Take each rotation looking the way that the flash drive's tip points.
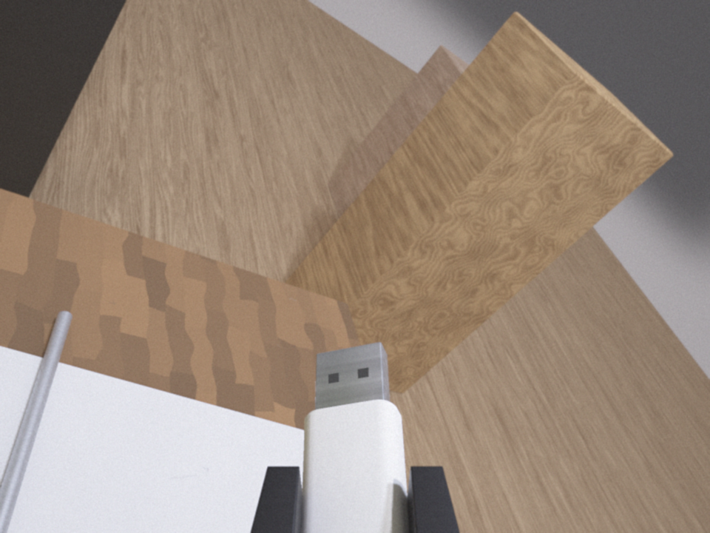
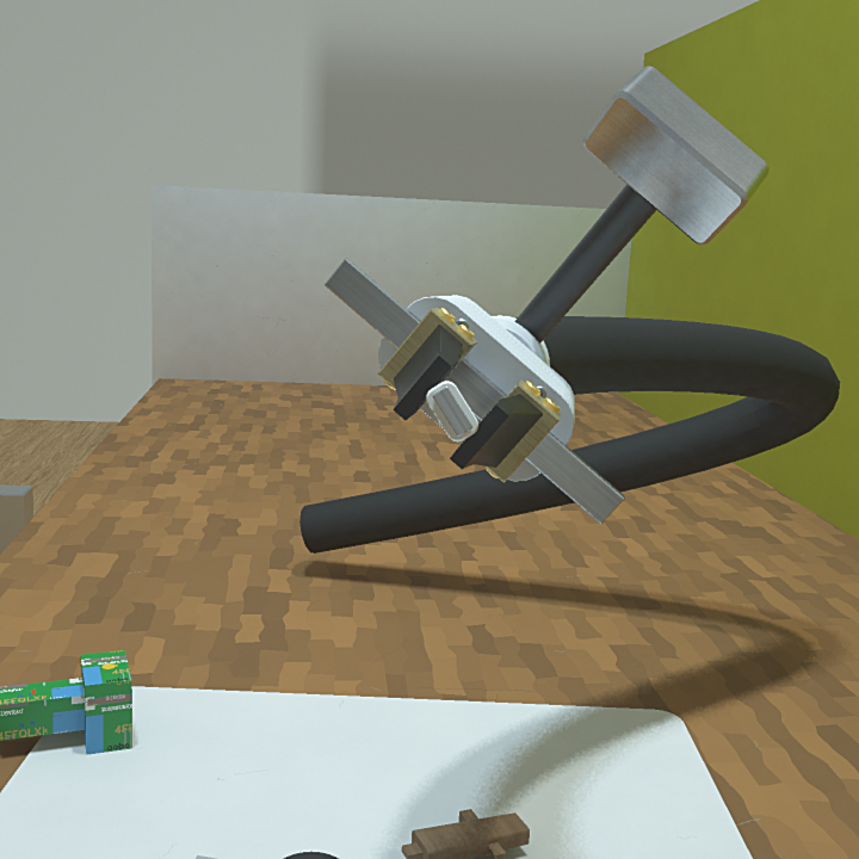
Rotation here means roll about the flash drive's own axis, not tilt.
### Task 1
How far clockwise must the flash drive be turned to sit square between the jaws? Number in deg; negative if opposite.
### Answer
17

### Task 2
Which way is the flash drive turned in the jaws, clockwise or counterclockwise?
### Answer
counterclockwise
